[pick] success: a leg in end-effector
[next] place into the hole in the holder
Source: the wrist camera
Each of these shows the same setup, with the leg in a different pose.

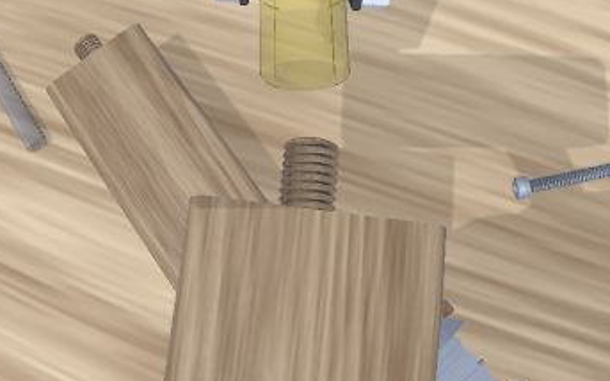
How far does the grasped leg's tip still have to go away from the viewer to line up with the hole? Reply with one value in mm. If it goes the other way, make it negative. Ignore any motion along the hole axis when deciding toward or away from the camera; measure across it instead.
3.0

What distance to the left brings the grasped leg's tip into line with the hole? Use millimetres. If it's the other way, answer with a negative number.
0.8

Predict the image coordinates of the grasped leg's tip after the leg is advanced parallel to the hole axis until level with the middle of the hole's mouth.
(309, 68)

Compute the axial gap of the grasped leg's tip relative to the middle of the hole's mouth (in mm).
11.7 mm

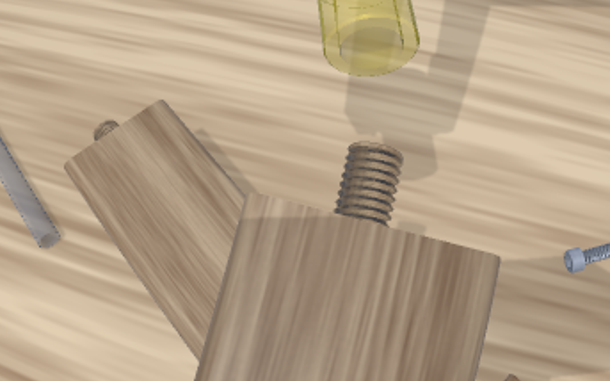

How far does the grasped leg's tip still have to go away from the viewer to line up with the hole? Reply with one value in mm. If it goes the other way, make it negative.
-7.2

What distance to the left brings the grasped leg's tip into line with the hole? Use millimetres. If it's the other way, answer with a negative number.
-1.5

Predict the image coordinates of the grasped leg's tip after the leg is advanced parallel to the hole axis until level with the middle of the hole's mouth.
(366, 80)

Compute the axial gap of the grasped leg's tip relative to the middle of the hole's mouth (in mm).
12.1 mm

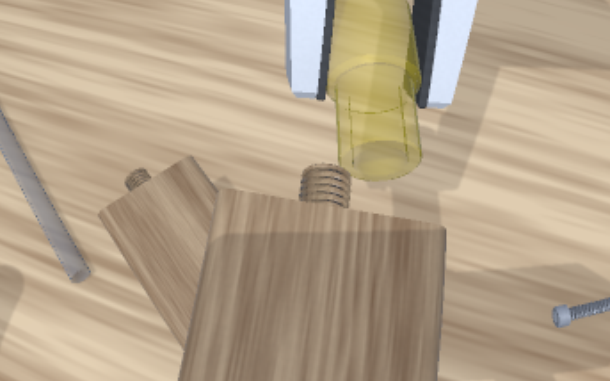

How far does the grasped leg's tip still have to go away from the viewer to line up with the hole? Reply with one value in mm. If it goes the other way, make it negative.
2.0

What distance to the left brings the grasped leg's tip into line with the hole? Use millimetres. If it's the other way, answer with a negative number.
-8.6

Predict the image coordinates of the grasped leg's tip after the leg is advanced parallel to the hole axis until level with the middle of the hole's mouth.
(326, 158)

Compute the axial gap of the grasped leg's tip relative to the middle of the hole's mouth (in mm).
3.1 mm

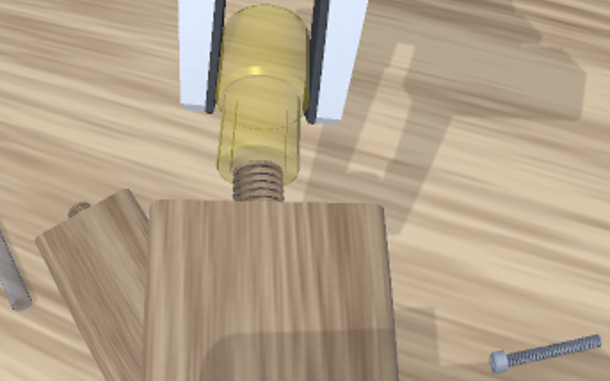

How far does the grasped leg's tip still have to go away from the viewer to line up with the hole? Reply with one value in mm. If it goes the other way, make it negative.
3.6

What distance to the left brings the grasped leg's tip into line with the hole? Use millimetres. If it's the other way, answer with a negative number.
0.0

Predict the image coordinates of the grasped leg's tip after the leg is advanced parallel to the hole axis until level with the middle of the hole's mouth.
(258, 156)

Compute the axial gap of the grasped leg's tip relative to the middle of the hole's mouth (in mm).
3.1 mm

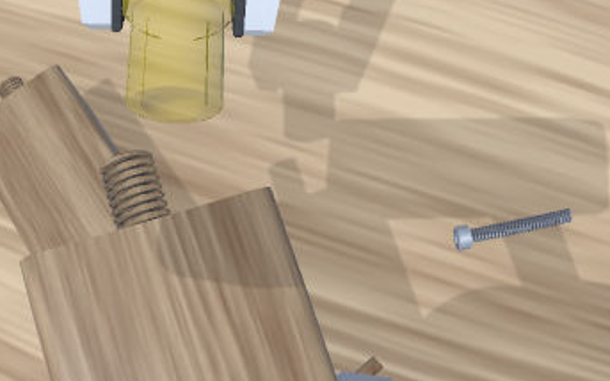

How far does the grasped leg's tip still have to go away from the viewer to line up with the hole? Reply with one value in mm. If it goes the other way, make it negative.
-4.4

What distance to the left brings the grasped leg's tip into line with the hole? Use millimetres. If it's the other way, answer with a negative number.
-6.3

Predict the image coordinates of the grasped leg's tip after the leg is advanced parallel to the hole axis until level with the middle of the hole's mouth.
(128, 116)

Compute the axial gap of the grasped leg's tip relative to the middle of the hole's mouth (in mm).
6.9 mm

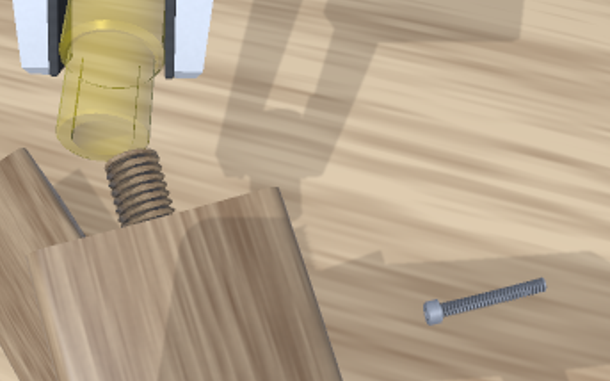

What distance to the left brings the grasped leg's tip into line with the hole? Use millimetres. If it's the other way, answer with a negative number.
4.3

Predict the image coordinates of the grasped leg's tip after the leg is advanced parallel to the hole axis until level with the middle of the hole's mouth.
(132, 139)

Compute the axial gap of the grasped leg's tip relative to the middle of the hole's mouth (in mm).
3.3 mm

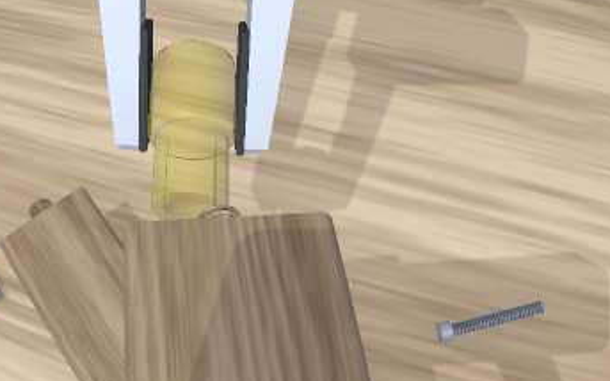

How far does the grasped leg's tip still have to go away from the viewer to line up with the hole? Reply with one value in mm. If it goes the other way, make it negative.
0.4

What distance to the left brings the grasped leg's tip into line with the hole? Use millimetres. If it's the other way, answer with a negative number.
5.1

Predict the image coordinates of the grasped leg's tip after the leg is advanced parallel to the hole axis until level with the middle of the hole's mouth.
(218, 208)

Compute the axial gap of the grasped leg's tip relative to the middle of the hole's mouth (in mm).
1.9 mm

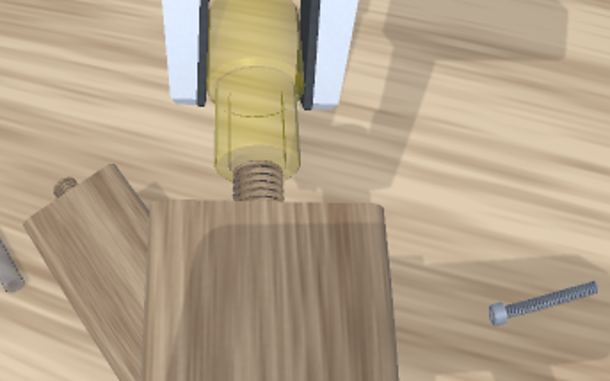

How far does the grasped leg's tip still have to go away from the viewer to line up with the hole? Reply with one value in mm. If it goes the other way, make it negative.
0.0

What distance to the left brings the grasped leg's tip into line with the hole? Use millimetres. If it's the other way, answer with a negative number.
0.0

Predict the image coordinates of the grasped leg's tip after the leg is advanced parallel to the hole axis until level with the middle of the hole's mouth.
(257, 166)

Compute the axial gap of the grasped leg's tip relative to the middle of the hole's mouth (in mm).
0.9 mm
